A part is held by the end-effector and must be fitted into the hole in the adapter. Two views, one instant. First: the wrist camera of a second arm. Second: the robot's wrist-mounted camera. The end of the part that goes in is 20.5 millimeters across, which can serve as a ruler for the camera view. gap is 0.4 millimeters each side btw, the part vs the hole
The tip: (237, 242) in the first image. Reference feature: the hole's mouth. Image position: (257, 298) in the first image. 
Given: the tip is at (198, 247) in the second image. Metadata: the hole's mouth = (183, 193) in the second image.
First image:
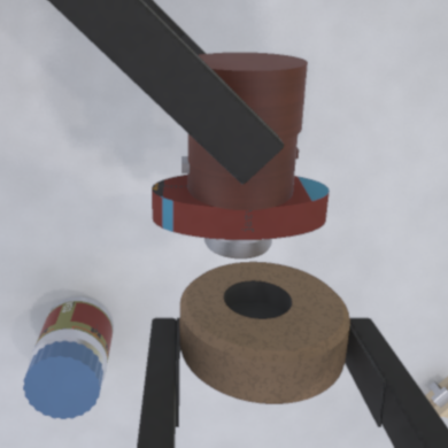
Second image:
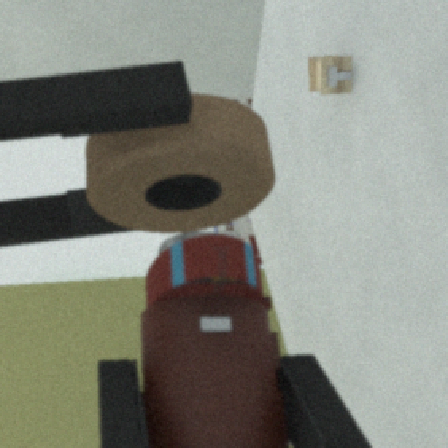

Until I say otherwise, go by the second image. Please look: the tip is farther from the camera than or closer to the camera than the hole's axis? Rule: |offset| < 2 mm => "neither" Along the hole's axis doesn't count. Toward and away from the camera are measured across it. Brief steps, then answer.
The second image: tip at (198, 247), hole at (183, 193)
The first image: tip at (237, 242), hole at (257, 298)
Let g be the gap along the axis, d the offset away from the second image's camera, and s the offset to the right in the second image
s ≈ 2.5 mm
In the second image it looks 13.7 mm out along the axis: 0.89 g + 0.46 d = 13.7
In the first image it looks -6.9 mm across the axis (right is positive): 0.95 d - 0.32 s = -6.9
Solving: g = 18.7 mm, d = -6.4 mm
Answer: Closer
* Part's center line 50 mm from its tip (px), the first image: (244, 76)
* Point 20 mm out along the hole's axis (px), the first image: (260, 240)
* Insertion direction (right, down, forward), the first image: [0.00, 0.95, 0.33]
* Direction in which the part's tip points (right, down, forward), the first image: [0.00, 0.93, 0.36]
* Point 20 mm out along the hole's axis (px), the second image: (190, 262)
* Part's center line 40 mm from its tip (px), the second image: (210, 413)
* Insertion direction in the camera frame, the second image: [-0.02, -0.87, 0.50]
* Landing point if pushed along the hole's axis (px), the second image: (191, 181)
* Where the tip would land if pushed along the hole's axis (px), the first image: (235, 295)

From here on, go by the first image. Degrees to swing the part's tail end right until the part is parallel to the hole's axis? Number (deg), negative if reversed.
0
